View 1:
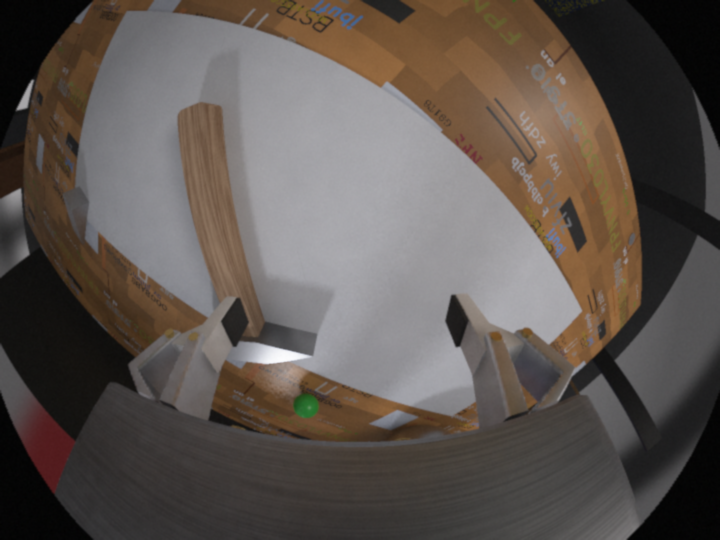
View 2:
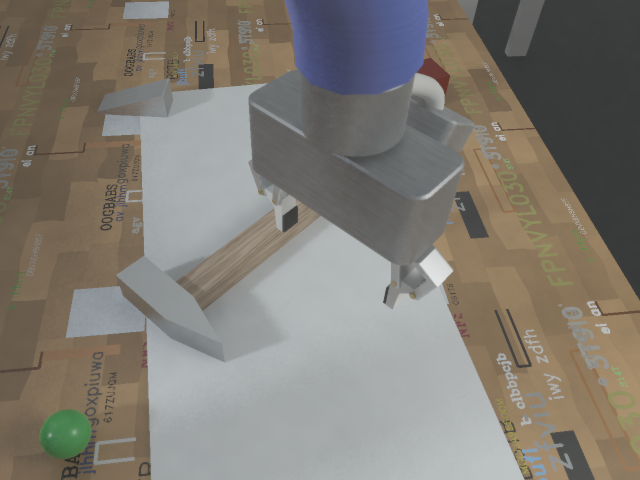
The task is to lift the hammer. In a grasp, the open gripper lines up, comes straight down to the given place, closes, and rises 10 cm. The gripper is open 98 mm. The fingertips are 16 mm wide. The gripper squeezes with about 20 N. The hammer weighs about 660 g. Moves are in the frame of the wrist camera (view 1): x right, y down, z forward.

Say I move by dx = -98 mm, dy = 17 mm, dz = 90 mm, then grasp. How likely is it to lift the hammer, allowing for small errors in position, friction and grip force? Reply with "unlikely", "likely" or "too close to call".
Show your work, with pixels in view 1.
Open fingertips: [203, 307] and [293, 310]
Their height above the table: 9 mm
Way in: clear.
The fingers overlap it by 13 mm from their tips.
Width at the pads: 26 mm
Once gripped, the pads press on it head-on.
Weight: about 660 g
Center of mass: [246, 332], 26 mm horizontally from the middle of where it's gripped
The pads can hold that.
Answer: likely

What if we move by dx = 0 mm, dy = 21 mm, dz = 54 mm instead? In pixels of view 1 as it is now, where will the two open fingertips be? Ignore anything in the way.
[280, 327] and [418, 326]

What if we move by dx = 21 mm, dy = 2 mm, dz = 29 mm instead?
[299, 307] and [462, 302]

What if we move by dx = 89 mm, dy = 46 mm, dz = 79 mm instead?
[398, 350] and [501, 339]

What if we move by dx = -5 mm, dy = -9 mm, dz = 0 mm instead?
[235, 291] and [438, 289]

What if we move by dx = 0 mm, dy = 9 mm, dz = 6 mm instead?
[251, 326] and [442, 324]

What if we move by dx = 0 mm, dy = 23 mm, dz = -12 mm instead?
[237, 361] and [453, 362]

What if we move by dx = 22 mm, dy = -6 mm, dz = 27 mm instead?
[299, 293] and [465, 289]

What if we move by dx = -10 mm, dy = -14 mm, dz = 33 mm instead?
[254, 279] and [412, 276]
